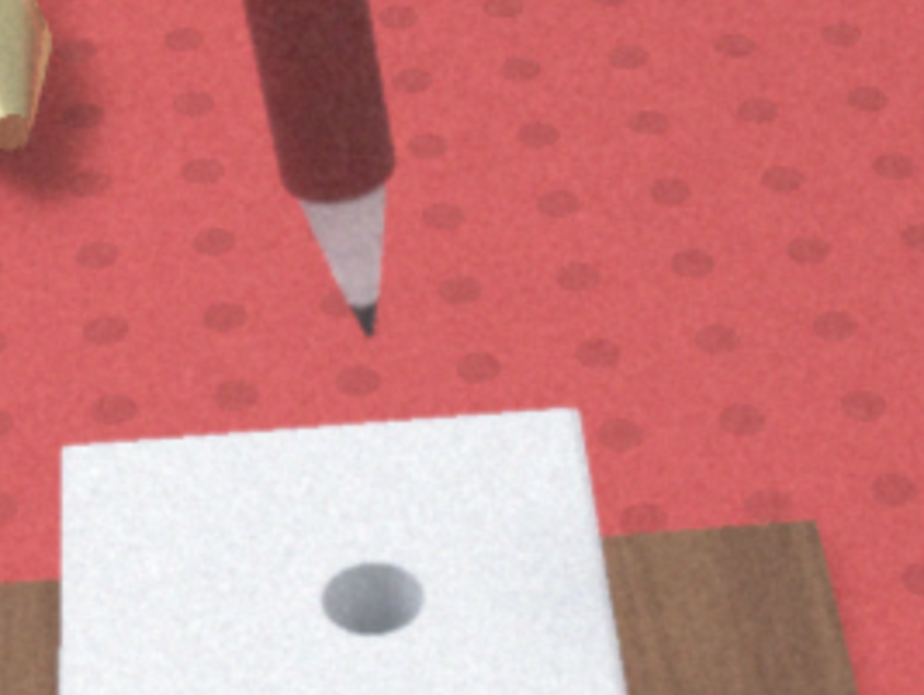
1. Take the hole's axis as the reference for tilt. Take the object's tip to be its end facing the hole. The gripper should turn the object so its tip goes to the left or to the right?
So the tip goes to the left.
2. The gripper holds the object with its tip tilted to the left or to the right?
The tip is tilted to the right.
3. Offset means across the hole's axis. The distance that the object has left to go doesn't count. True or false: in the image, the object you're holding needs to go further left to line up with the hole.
True
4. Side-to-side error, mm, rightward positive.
1.7 mm
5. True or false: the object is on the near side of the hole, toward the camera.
False
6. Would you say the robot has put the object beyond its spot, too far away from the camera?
Yes
